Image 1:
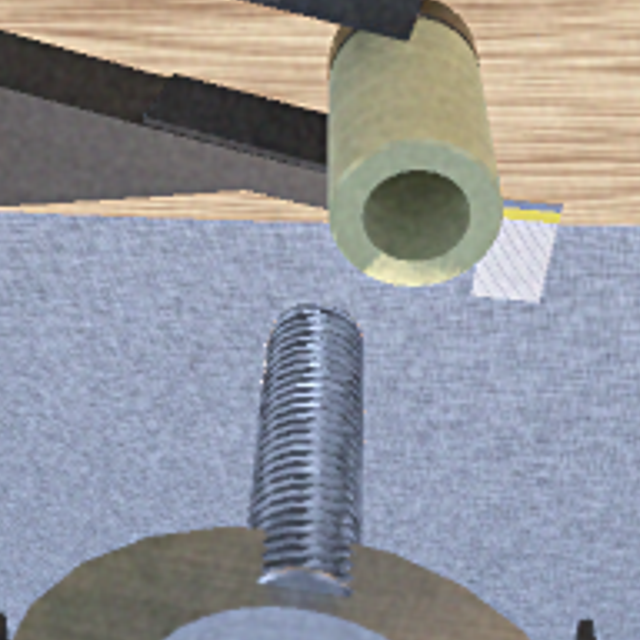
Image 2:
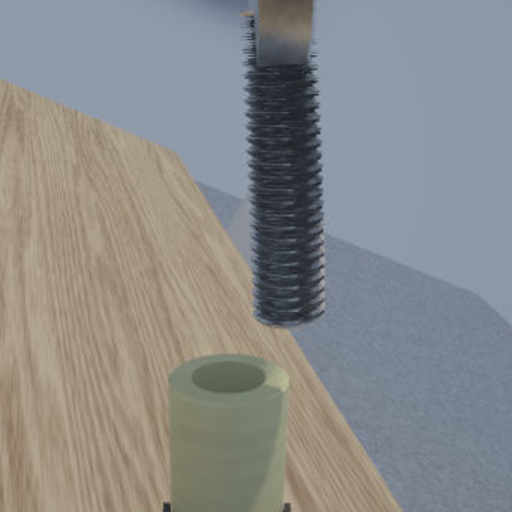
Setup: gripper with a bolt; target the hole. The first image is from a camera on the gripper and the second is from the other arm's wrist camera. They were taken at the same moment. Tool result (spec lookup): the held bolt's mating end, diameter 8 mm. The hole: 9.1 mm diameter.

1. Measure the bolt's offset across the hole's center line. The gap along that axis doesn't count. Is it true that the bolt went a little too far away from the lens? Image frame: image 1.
Yes
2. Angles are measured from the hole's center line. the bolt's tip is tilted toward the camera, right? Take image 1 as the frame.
no
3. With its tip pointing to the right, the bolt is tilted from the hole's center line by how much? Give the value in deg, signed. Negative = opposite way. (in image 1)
1
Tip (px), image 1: (316, 342)
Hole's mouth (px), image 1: (416, 216)
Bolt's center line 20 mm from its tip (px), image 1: (306, 497)
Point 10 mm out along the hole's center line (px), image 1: (422, 283)
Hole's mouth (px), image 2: (228, 376)
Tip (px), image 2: (289, 315)
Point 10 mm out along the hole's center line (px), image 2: (229, 300)
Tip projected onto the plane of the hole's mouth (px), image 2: (285, 403)
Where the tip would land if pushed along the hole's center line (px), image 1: (317, 267)
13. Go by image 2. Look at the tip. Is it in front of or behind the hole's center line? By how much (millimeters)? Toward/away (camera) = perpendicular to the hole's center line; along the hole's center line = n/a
In front, 7.0 mm
